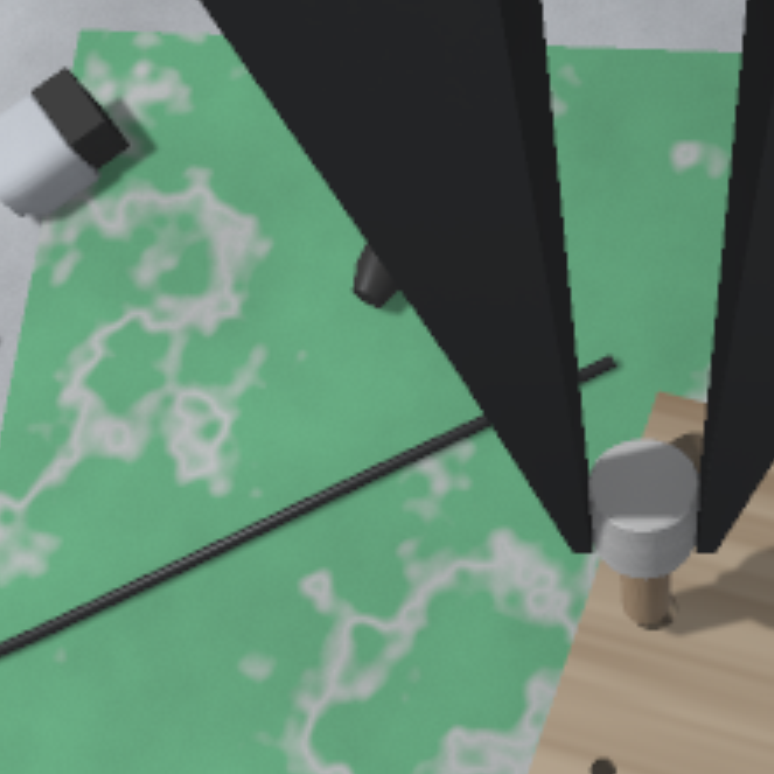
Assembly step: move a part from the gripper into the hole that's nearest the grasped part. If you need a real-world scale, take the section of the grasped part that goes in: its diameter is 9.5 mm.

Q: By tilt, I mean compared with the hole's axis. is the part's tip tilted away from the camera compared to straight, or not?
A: no
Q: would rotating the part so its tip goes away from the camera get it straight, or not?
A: yes
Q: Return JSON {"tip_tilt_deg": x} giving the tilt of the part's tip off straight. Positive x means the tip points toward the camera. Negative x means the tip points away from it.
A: {"tip_tilt_deg": 6}
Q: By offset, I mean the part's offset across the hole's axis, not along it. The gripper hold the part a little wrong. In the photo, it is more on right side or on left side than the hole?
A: Left side
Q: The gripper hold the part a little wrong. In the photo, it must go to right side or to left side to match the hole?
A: Right side
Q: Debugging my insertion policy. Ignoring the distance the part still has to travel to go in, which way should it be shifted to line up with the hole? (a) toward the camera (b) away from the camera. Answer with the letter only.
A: b
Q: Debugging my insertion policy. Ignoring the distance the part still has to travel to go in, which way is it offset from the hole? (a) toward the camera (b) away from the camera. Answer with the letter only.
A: a
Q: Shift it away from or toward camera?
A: Away
